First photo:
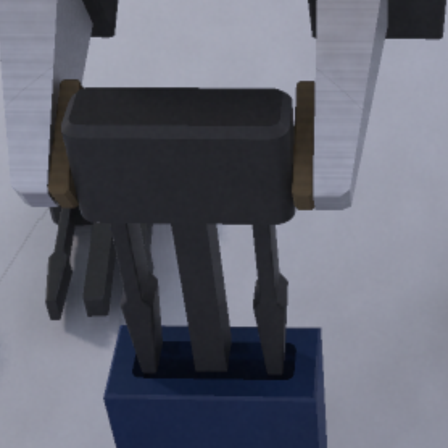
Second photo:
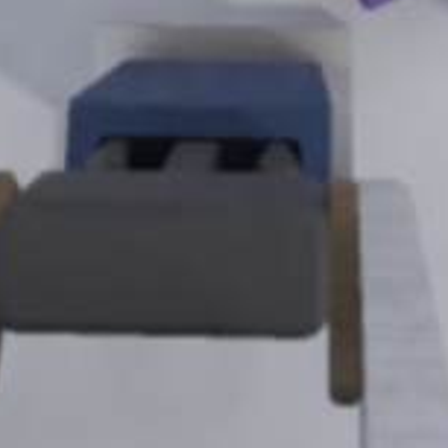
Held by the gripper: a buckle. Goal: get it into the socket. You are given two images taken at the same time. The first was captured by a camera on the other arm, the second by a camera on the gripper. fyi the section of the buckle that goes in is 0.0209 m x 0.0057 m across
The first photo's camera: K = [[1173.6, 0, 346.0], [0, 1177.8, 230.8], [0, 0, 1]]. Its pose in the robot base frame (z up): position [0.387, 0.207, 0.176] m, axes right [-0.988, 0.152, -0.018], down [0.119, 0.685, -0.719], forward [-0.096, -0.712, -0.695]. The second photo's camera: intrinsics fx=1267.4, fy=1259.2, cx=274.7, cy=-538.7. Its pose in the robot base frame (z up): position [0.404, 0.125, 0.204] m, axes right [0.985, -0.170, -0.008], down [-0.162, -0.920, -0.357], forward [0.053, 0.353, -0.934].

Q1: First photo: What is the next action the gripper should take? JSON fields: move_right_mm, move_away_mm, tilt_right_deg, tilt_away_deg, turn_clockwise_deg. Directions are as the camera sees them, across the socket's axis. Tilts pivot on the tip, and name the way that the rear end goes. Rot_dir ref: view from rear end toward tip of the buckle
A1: {"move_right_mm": 0.0, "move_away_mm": 0.0, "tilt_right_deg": 0, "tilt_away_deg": 0, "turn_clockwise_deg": 0}

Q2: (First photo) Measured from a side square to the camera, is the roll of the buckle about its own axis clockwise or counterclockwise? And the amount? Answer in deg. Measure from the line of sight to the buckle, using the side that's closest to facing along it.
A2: clockwise, 13 degrees
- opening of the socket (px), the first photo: x=214, y=360
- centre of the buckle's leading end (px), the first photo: x=214, y=357
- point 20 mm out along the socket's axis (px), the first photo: x=199, y=255
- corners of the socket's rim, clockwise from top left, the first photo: x=138, y=340, x=296, y=342, x=293, y=380, x=130, y=377
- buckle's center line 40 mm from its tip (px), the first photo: x=179, y=122
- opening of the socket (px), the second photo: x=197, y=171
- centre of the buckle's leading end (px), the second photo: x=197, y=172
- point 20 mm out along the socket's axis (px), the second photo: x=183, y=208
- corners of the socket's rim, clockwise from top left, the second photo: x=95, y=134, x=302, y=138, x=301, y=208, x=91, y=204
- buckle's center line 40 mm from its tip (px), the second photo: x=162, y=263
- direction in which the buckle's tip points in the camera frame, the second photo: [0.01, 0.36, 0.93]
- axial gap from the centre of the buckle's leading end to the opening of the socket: 1 mm
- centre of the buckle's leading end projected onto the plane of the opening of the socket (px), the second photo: x=197, y=171
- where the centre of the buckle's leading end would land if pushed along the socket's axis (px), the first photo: x=214, y=360
